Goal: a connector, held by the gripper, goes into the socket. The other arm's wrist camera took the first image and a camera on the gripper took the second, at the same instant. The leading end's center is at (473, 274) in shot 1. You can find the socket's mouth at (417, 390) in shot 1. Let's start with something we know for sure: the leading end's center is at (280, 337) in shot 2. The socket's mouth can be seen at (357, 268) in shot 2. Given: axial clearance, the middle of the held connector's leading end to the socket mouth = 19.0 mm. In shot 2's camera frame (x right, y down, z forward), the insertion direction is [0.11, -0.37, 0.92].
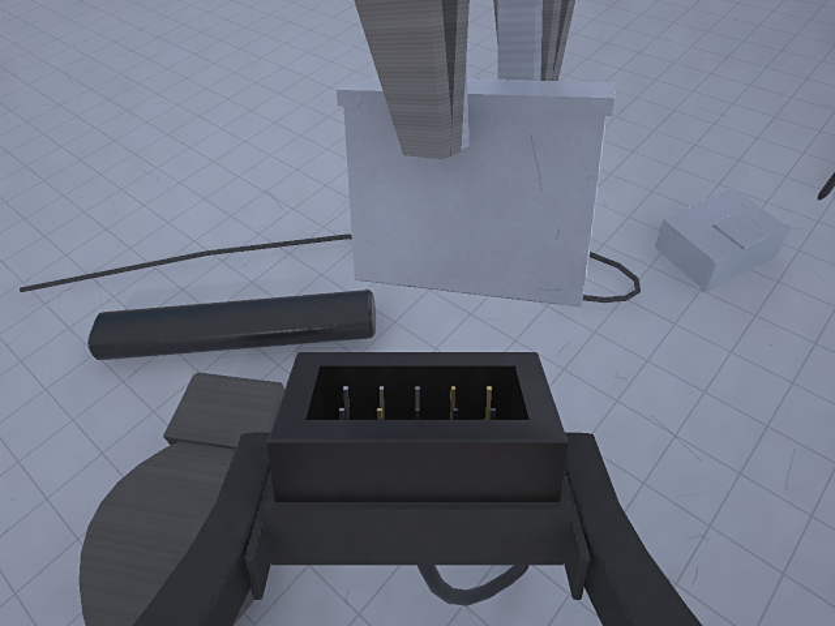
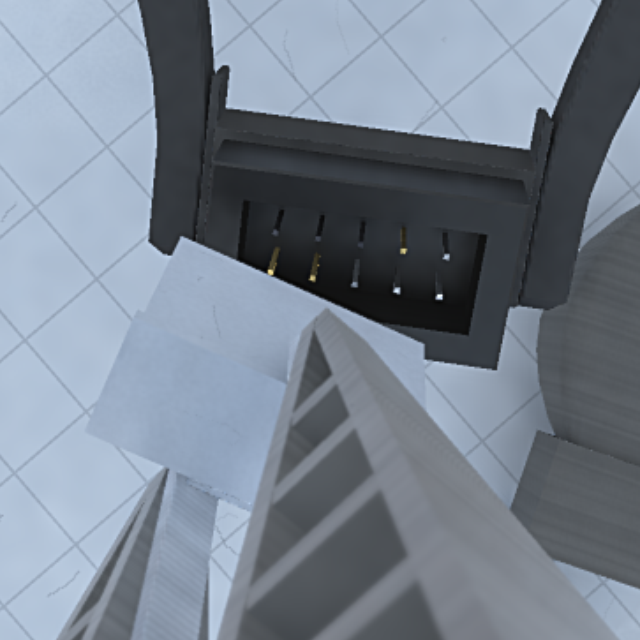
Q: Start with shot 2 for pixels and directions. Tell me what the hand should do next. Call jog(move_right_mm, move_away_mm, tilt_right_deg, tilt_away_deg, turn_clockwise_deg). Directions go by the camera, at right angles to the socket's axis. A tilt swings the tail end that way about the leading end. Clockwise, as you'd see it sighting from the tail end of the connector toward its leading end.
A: jog(8.4, -3.8, -1, 0, -17)
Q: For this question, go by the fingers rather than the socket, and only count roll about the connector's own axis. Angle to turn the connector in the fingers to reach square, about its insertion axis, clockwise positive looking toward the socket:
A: +18°
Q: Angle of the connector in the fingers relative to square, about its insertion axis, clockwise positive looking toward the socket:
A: -18°
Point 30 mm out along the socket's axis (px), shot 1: (417, 211)
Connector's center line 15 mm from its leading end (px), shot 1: (476, 176)
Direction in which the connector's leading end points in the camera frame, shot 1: [0.01, 0.89, 0.46]
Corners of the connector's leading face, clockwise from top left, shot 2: (181, 235), (423, 342), (373, 434), (139, 332)
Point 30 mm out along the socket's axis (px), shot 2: (346, 359)
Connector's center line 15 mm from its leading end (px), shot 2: (268, 390)
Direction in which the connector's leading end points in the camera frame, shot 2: [0.10, -0.37, 0.92]
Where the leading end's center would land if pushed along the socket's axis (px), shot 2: (293, 282)
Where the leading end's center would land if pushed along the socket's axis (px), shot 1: (468, 378)
